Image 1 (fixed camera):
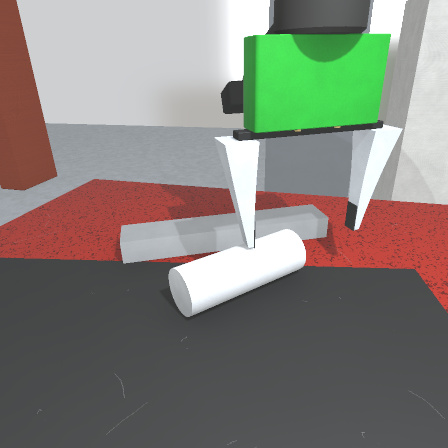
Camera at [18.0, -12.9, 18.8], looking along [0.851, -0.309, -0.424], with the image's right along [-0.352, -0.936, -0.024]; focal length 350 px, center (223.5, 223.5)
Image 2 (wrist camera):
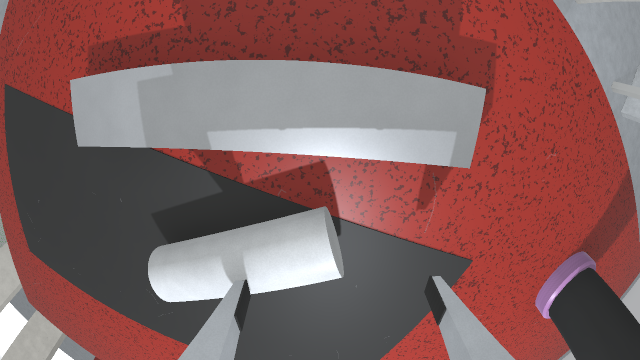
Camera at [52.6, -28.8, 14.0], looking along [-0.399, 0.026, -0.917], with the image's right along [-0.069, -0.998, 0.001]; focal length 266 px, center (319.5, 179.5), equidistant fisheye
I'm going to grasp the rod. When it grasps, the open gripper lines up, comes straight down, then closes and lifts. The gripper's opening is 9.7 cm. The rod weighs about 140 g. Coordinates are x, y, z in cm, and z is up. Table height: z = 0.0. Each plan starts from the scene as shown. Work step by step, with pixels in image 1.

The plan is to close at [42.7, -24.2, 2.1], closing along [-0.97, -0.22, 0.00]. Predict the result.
Open fingertips: [220, 242] and [287, 289]
Their height above the table: 2.1 cm
Way in: clear.
The fingers overlap it by 2.0 cm from their tips.
Width at the pads: 4.0 cm
Once gripped, the pads press on it about 5° from head-on.
Weight: about 140 g
Center of mass: [240, 268], 1.1 cm horizontally from the middle of where it's gripped
The pads can hold that.
Answer: It's held firmly, and lifts cleanly.

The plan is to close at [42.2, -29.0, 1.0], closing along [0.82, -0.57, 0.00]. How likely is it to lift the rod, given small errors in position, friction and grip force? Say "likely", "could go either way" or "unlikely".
Open fingertips: [293, 297] and [300, 242]
Their height above the table: 1.0 cm
Way in: clear.
The fingers overlap it by 3.1 cm from their tips.
They meet a corner or a slope.
That's too steep for friction to hold.
Answer: unlikely
